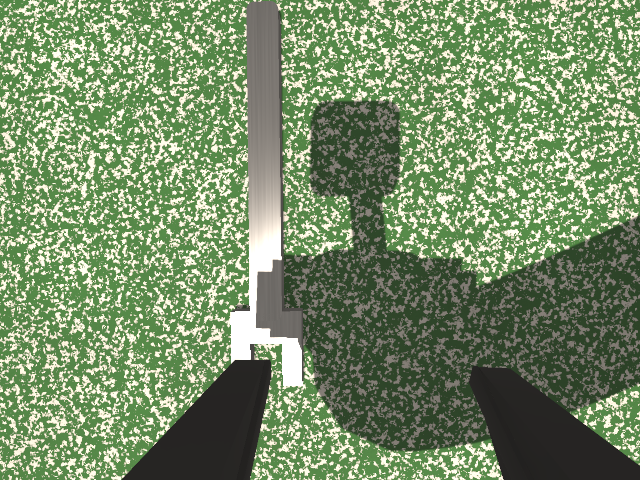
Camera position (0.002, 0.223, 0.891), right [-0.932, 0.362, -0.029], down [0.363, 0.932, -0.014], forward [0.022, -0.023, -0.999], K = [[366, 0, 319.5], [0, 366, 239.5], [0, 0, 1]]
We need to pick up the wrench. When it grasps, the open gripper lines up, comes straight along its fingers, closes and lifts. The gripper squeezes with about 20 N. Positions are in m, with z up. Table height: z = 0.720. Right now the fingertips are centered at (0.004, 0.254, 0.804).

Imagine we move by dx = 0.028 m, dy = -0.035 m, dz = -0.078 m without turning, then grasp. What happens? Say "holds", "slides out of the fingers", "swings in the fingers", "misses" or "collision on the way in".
holds
